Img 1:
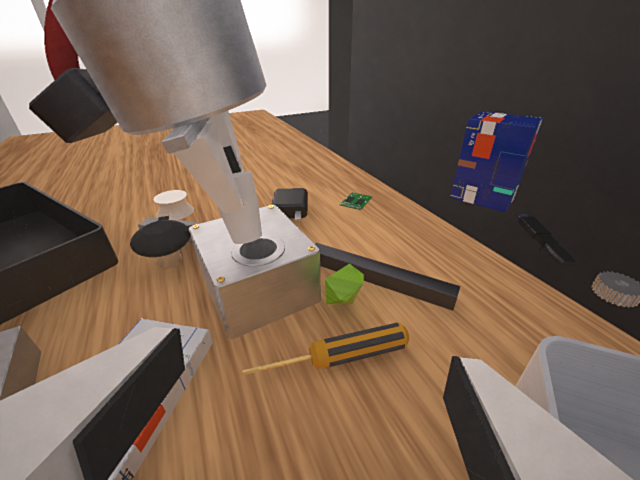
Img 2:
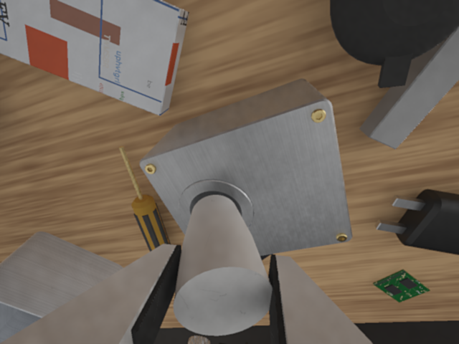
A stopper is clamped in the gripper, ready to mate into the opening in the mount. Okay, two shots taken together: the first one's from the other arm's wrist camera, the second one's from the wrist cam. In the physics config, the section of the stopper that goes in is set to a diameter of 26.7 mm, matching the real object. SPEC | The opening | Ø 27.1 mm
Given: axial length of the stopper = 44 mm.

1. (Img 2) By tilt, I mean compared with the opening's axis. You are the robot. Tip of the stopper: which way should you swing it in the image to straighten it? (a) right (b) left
a
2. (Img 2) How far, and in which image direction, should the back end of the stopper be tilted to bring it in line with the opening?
12° to the left
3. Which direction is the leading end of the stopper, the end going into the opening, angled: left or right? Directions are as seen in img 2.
left
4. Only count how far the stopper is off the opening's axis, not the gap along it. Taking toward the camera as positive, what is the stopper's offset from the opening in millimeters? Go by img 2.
7 mm
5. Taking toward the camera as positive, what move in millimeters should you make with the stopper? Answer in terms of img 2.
-7 mm
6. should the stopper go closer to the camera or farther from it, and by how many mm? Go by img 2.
farther from the camera, 7 mm
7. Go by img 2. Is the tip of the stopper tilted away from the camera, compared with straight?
Yes
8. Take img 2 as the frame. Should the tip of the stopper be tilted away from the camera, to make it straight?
No
